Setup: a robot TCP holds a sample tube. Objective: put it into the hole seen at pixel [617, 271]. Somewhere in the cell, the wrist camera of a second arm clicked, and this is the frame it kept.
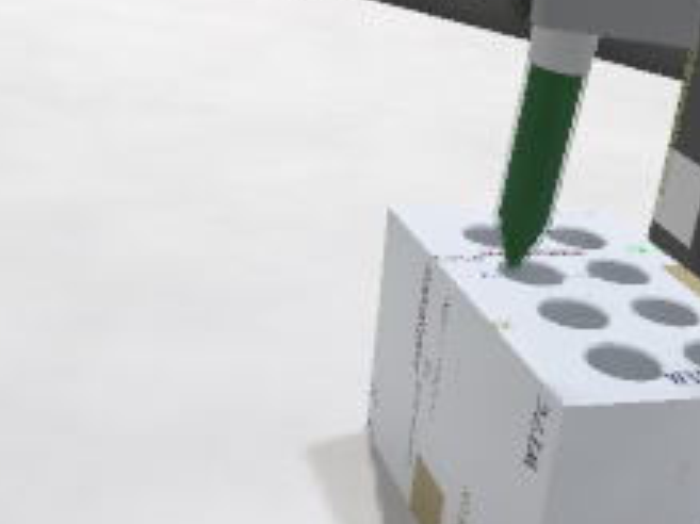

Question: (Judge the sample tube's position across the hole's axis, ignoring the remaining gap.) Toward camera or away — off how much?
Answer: 38.0 mm toward the camera.
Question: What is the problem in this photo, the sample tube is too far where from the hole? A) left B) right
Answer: A
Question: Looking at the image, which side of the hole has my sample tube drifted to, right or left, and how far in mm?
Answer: Left, 16.6 mm
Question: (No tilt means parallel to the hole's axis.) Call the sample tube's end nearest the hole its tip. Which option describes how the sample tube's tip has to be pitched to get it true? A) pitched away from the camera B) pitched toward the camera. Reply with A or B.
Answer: B
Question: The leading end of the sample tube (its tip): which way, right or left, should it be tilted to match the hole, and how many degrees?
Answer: Right, 4°
